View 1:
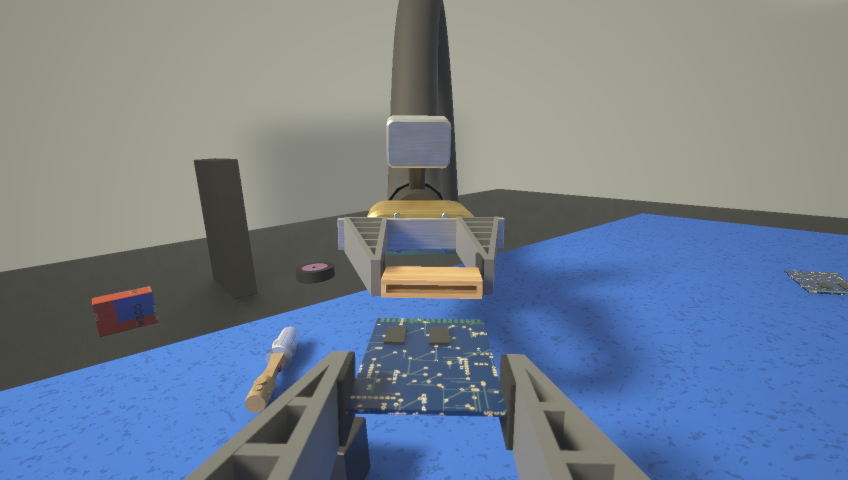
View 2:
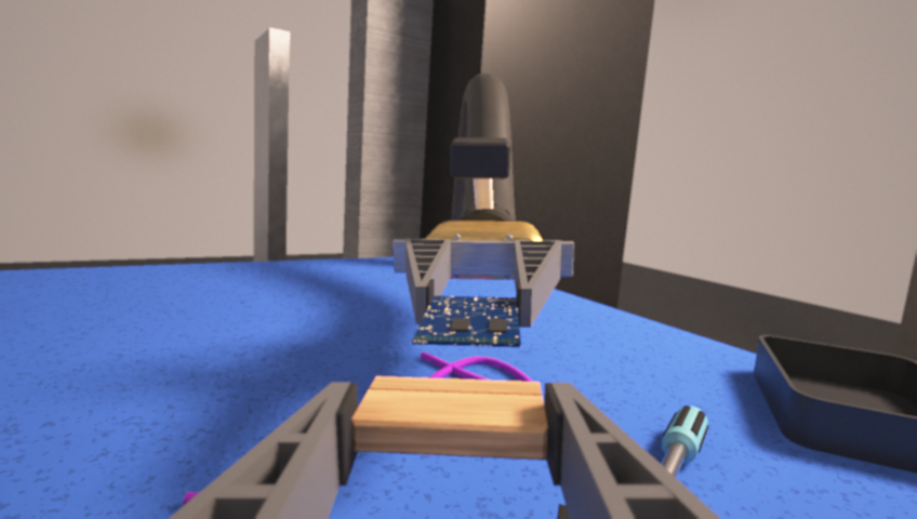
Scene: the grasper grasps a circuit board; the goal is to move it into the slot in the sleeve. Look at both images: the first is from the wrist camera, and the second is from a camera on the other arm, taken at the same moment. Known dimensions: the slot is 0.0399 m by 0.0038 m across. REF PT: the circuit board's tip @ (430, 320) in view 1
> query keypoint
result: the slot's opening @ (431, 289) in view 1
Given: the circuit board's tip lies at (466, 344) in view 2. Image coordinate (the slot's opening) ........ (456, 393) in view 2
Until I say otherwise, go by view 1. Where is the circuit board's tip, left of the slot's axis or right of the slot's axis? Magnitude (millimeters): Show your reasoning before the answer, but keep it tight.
Tip at (430, 320), slot at (431, 289)
Gap along the axis ≈ 37.2 mm
Pushed straight in, it lands at (431, 289)
Its miss has a component of 0.0 px right
Scale that way ≈ 2.29 px/mm
Offset = 0.0 / 2.29 = 0.0 mm
Answer: 0.0 mm
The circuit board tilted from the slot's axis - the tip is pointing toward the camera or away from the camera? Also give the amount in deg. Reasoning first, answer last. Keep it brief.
If it were straight, the circuit board would be seen about 21° from end-on
It's seen about 21° from end-on
Its rear end leans 21 - 21 = 0°
Answer: 0 degrees
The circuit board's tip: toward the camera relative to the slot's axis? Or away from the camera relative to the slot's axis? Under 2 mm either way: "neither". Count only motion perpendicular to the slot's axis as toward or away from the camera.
neither
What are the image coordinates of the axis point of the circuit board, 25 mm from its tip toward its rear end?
(428, 350)
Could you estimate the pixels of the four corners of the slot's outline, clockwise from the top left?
(385, 284), (477, 285), (477, 294), (386, 292)
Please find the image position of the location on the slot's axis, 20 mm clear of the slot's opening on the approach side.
(430, 304)
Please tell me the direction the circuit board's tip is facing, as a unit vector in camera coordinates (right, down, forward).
[0.03, -0.19, 0.98]
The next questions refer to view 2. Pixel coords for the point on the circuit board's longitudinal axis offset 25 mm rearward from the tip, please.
(470, 321)
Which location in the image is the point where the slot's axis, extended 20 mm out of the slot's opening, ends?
(462, 363)
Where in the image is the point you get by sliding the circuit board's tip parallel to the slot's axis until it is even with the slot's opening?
(456, 393)
